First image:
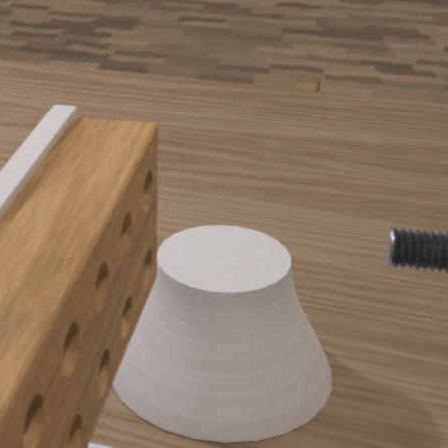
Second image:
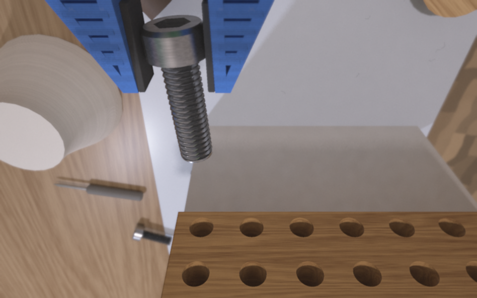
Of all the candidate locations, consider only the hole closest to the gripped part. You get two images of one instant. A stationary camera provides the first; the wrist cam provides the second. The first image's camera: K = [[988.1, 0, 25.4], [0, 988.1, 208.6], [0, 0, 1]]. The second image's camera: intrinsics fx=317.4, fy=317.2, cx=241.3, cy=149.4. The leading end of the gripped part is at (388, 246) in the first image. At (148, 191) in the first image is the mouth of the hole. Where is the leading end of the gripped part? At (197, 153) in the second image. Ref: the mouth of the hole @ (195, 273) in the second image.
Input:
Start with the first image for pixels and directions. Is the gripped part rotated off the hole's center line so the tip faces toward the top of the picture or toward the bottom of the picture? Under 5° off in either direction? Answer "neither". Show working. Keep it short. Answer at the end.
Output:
Tip at (388, 246)
10 mm back along its center line: (426, 250)
If it were straight, that would be at (426, 250)
The difference has a component of 0.6 px toward the top of the picture
At about 3.58 px/mm, that's 0.6 / 3.58 = 0.2 mm
Its rear end leans asin(0.2 / 10) = 1° that way, so its tip points toward the bottom of the picture
Answer: neither
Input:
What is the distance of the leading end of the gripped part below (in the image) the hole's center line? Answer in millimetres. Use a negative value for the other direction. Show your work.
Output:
Tip at (388, 246), hole at (148, 191)
Gap along the axis ≈ 70.3 mm
Pushed straight in, it lands at (143, 220)
Its miss has a component of 28.9 px toward the bottom of the picture
Scale that way ≈ 3.28 px/mm
Offset = 28.9 / 3.28 = 8.8 mm
Answer: +8.8
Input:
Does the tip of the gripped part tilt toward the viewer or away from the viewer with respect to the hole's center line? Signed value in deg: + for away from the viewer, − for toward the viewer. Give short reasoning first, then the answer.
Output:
If it were straight, the gripped part would be seen about 92° from end-on
It's seen about 96° from end-on
Its rear end leans 96 - 92 = 4° away from the viewer, so its tip points toward the viewer
Answer: -4
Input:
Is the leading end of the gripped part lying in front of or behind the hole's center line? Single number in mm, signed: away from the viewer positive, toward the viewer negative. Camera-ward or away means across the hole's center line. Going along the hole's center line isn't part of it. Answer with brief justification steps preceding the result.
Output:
The first image: tip at (388, 246), hole at (148, 191)
The second image: tip at (197, 153), hole at (195, 273)
Let g be the gap along the axis, d the offset away from the first image's camera, and s the offset downward in the first image
s ≈ 8.8 mm
In the first image it looks 68.6 mm out along the axis: 0.98 g + 0.19 d = 68.6
In the second image it looks 7.6 mm across the axis (right is positive): -0.73 d + 0.69 s = 7.6
Solving: g = 70.4 mm, d = -2.1 mm
Answer: -2.1
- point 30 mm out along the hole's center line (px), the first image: (247, 201)
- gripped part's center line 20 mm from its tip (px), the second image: (188, 105)
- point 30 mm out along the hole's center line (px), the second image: (189, 235)
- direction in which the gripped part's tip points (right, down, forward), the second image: [0.06, 0.79, 0.61]
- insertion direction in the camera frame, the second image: [0.00, 0.78, 0.62]
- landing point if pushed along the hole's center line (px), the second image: (209, 261)
